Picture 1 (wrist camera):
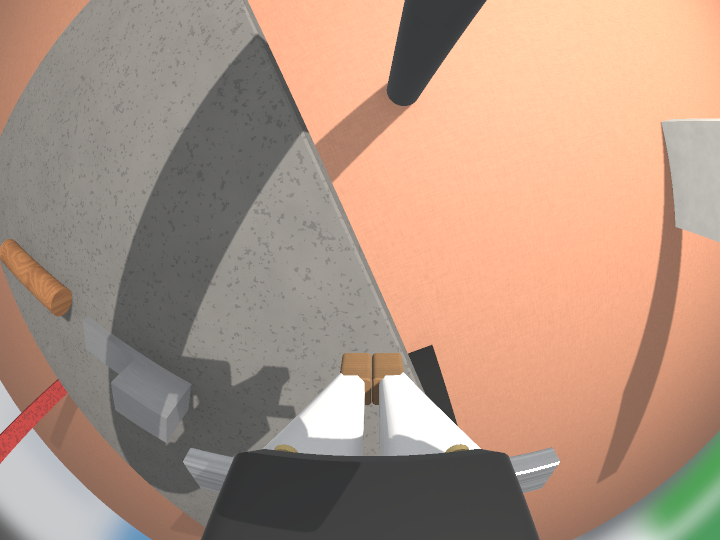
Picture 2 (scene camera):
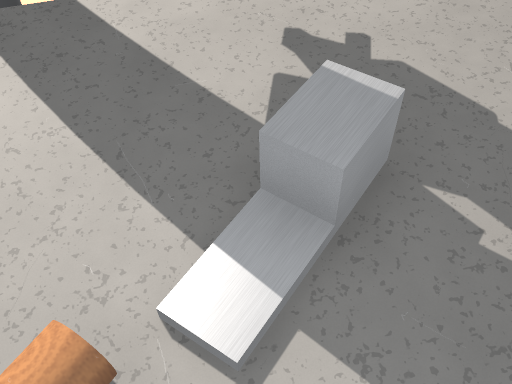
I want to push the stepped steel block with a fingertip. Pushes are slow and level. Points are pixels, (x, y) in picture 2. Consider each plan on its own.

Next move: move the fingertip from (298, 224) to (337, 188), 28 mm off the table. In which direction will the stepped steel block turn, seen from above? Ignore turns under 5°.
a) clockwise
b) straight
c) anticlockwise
c

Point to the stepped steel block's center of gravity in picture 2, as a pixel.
(315, 169)

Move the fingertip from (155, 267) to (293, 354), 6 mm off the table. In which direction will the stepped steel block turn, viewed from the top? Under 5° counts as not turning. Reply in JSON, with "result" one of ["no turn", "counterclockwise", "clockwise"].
{"result": "counterclockwise"}

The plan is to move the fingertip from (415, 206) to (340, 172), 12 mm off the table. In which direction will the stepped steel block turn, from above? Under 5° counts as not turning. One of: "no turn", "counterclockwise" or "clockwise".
counterclockwise

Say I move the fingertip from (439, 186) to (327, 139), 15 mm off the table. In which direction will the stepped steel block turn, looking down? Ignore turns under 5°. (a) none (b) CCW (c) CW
b
